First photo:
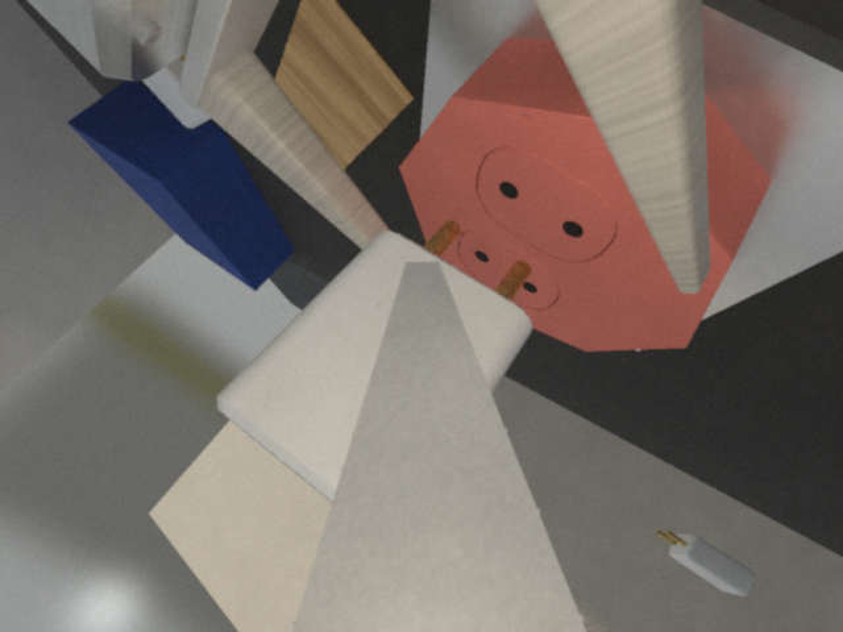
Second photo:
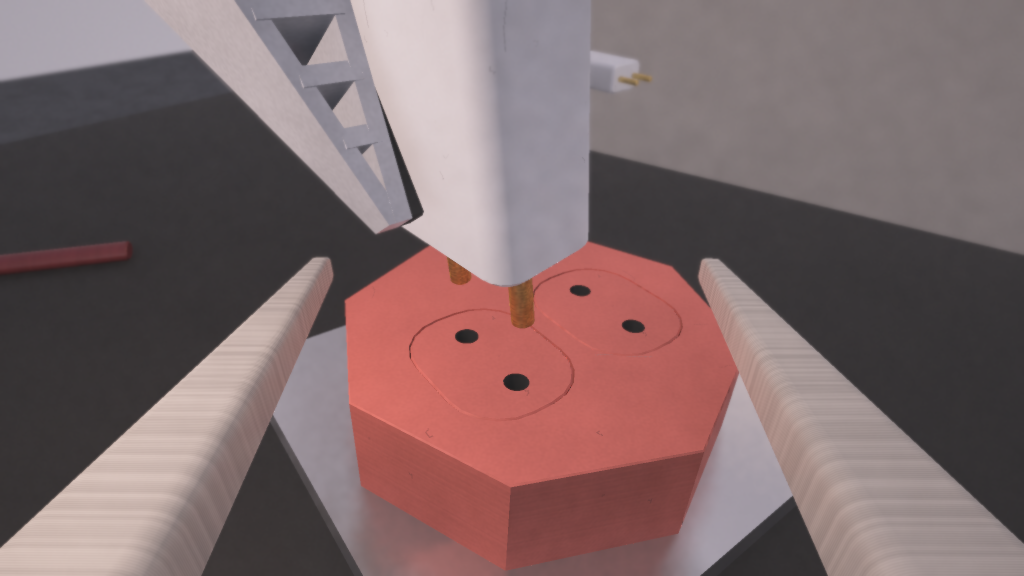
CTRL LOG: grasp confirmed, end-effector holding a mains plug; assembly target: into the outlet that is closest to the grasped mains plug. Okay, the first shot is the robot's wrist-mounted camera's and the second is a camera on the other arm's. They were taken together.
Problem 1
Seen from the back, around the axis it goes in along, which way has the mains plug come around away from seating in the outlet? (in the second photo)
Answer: Counterclockwise
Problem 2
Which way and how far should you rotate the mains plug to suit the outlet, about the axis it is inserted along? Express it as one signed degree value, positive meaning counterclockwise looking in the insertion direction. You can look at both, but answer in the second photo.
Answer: -4°
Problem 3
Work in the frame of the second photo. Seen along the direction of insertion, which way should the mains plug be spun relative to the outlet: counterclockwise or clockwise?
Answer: It should be spun clockwise.
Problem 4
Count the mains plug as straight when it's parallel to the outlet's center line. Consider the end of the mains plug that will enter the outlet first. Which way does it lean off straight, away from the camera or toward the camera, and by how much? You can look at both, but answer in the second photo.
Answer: Away from the camera, 5°
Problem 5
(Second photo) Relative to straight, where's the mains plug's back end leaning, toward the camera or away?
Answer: It's leaning toward the camera.
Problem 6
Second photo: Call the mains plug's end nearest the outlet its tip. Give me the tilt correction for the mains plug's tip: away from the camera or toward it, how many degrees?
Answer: Toward the camera, 5°
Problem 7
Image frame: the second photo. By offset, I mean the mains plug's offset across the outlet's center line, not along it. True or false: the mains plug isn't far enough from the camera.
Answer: True
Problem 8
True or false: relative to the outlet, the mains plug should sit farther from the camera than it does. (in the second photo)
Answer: True
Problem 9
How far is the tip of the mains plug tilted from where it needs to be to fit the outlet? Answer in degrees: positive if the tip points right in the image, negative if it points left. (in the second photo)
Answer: +6°
